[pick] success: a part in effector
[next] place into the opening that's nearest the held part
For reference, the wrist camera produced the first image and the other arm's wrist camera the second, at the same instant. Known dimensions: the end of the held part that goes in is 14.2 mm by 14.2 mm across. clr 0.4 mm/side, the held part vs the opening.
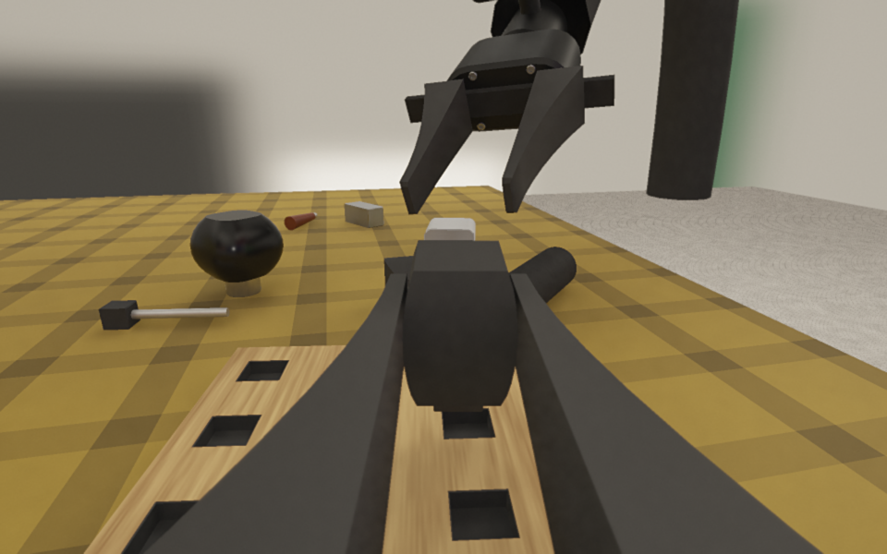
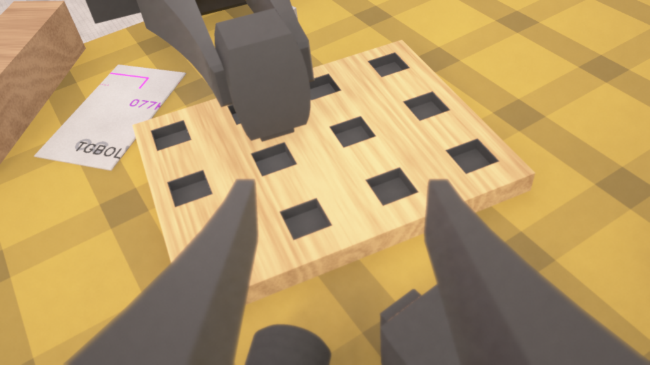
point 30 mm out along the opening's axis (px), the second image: [262, 103]
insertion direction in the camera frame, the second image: [0.08, 0.69, 0.72]
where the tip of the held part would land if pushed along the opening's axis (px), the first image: [457, 431]
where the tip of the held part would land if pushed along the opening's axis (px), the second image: [277, 149]
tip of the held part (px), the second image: [273, 128]
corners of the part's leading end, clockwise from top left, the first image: [435, 383], [478, 383], [481, 411], [434, 411]

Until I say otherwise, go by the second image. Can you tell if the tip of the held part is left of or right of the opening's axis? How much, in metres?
0.0026 m right
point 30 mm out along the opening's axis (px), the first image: [468, 336]
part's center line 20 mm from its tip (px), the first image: [458, 338]
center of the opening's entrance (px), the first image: [467, 422]
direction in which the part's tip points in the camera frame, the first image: [0.00, 0.92, 0.39]
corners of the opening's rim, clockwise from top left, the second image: [251, 153], [284, 142], [296, 164], [262, 175]

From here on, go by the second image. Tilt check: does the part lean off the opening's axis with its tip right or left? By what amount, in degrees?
1° right
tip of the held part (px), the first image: [457, 397]

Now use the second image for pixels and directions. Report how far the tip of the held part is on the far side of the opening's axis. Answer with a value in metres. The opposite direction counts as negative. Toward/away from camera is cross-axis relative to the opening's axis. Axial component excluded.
+0.0051

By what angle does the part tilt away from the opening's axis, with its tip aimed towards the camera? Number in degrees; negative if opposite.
+4

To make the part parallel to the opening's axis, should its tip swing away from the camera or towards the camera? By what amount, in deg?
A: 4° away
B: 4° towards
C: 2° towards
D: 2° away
A
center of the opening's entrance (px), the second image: [273, 158]

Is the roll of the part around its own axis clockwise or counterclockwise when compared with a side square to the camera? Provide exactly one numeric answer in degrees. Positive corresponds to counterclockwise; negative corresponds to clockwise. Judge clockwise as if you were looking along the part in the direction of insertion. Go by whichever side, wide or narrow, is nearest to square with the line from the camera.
+9
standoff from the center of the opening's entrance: 0.0122 m

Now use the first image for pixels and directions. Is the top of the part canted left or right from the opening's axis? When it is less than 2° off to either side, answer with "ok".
ok
